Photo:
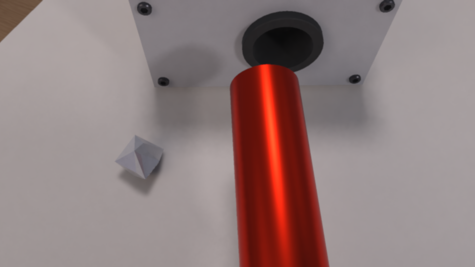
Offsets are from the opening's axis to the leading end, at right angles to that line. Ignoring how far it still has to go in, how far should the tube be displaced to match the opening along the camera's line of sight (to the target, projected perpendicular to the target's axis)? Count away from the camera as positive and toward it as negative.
+12 mm

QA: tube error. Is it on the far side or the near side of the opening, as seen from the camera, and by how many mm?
Near side, 12 mm

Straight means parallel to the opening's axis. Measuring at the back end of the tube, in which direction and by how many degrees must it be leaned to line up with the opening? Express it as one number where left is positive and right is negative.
+2°

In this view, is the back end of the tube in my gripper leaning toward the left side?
No

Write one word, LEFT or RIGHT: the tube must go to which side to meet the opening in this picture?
RIGHT

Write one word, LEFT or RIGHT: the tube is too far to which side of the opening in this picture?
LEFT

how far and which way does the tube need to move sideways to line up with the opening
9 mm right
